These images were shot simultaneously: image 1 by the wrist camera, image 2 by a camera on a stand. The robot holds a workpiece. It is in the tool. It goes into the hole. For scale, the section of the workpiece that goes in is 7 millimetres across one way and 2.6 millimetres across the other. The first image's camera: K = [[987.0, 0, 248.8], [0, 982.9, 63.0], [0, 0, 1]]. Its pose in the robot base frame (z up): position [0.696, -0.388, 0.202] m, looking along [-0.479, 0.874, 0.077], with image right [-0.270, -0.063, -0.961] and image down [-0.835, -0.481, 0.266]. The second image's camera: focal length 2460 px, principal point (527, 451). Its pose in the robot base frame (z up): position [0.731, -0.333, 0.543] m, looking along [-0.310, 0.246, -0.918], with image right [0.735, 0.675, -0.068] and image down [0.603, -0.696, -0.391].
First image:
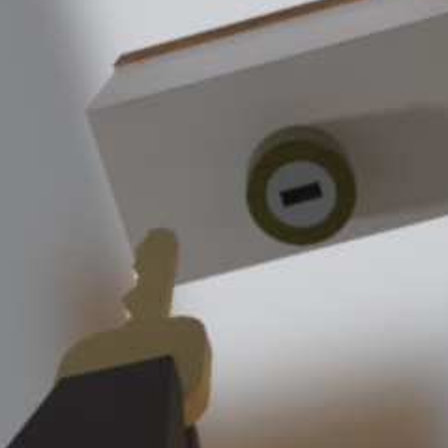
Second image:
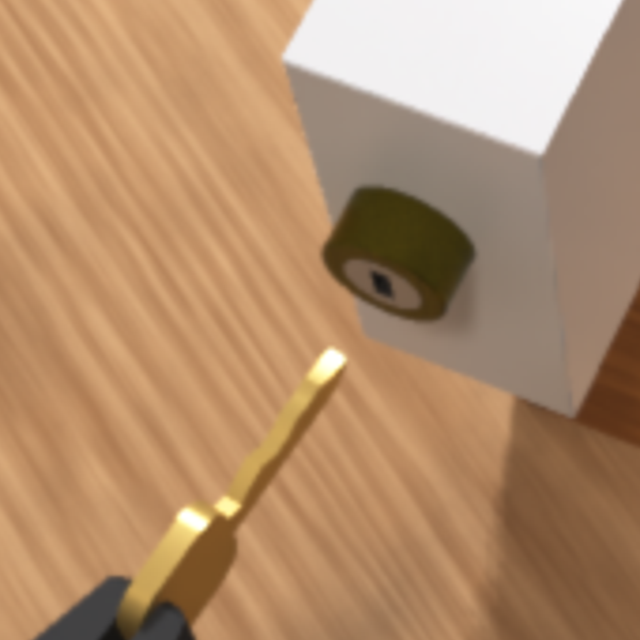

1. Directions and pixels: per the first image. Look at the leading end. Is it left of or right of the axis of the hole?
left
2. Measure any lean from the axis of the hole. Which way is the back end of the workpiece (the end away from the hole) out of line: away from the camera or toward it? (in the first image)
Away from the camera
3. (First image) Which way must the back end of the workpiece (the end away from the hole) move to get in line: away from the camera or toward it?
Toward it
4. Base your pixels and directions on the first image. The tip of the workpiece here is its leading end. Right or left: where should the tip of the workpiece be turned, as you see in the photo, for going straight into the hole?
right
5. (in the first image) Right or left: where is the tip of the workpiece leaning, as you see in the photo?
left
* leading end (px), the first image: (158, 234)
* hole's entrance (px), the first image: (301, 194)
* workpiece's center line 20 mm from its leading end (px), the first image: (146, 300)
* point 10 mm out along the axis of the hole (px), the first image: (302, 212)
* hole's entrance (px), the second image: (382, 284)
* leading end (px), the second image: (338, 357)
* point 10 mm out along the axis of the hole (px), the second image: (353, 339)
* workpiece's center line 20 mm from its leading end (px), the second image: (257, 471)
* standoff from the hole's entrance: 22.1 mm
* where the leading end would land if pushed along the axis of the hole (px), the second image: (407, 227)
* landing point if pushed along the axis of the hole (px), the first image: (171, 191)
